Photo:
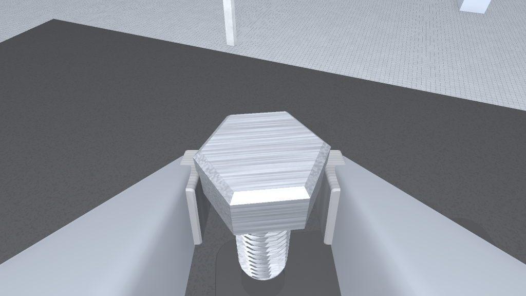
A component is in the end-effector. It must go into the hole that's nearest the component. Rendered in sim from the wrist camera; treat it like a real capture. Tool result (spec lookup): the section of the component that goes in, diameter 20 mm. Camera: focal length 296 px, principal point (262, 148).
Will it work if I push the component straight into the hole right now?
Yes. It's lined up and straight, so guide it straight in.

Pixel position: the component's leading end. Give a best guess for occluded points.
(263, 256)

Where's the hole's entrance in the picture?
(263, 275)

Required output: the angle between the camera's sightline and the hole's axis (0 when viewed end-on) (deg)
22

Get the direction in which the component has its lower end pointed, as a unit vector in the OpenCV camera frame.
[0.00, 0.71, 0.71]

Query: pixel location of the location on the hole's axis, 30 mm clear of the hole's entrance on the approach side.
(263, 244)

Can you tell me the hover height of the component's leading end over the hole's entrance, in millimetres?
19.9

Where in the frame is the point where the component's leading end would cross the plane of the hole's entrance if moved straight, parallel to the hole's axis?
(263, 276)

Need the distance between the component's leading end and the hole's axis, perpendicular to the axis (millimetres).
0.1
